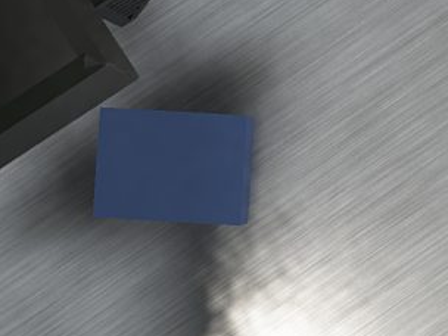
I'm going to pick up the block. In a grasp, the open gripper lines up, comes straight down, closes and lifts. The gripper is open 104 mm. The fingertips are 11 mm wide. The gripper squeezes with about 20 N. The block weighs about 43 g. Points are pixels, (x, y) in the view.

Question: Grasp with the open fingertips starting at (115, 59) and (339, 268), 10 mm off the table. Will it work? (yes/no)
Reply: no
